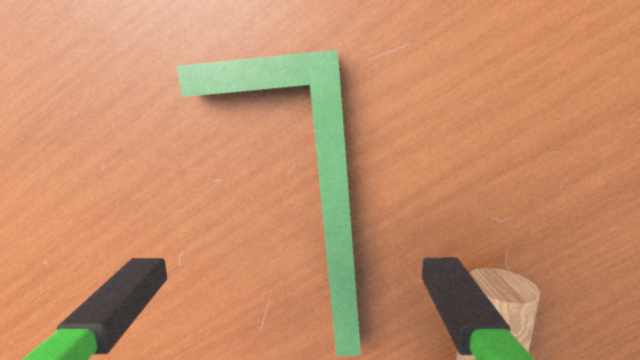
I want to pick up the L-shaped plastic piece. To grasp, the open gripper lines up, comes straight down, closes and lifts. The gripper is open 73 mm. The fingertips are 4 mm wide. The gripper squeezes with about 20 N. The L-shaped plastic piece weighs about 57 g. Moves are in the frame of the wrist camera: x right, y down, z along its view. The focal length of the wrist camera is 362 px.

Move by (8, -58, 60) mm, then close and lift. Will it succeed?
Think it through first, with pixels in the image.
Open fingertips: (240, 107) and (401, 106)
Their height above the table: 28 mm
Way in: clear.
Between the pads: nothing. They close 8 mm short of it.
Answer: No.

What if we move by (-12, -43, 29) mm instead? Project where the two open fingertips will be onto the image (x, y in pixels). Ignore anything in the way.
(168, 133) and (367, 131)

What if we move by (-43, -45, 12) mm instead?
(48, 118) and (275, 116)
